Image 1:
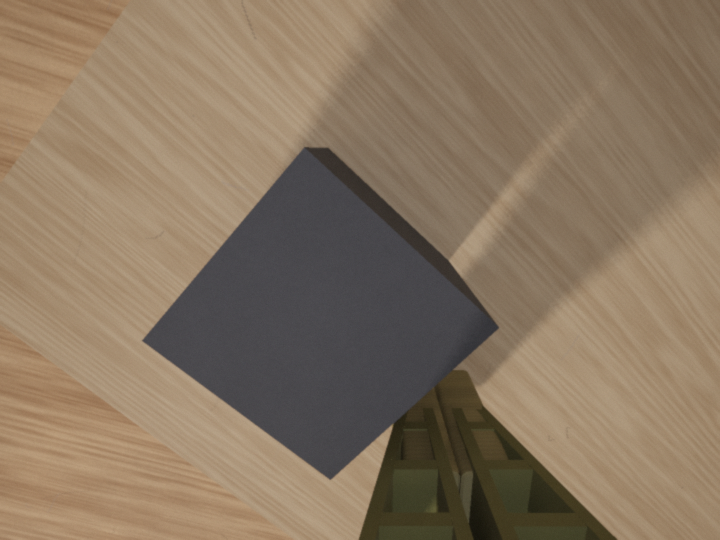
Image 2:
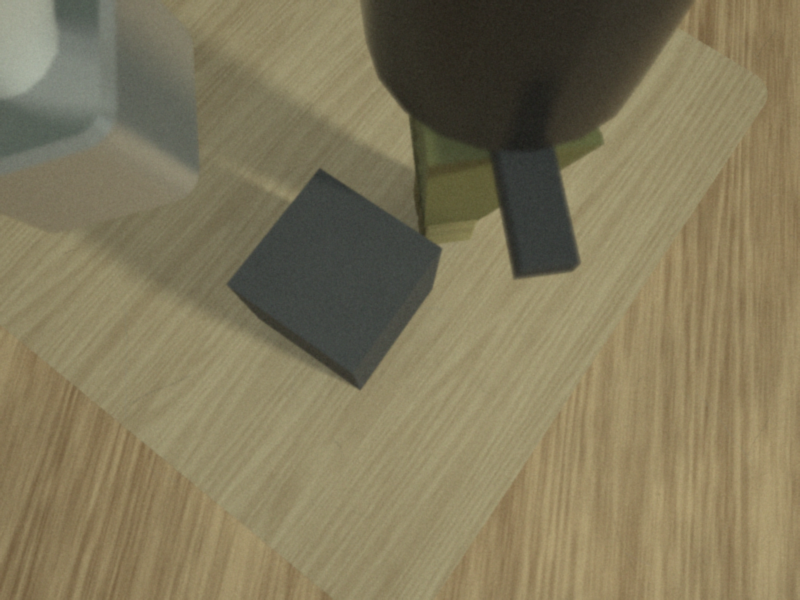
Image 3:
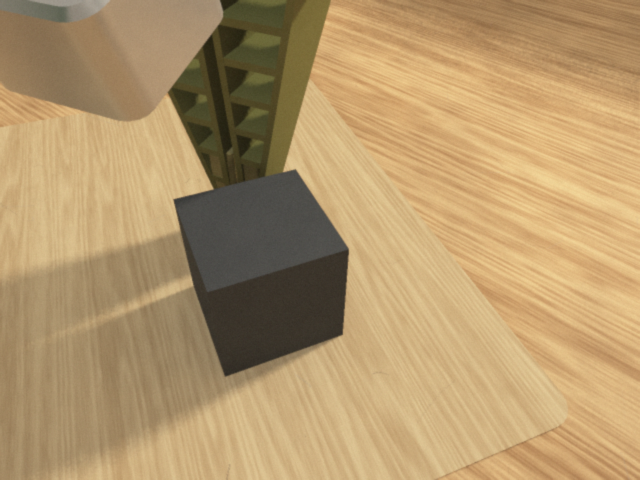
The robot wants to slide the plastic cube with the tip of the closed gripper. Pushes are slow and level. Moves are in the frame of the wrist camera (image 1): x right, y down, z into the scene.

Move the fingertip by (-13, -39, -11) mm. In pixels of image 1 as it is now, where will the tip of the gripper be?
(389, 267)

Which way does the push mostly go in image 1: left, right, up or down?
up

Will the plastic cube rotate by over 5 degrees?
Yes

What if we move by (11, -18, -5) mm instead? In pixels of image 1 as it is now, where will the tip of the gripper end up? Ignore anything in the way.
(469, 339)
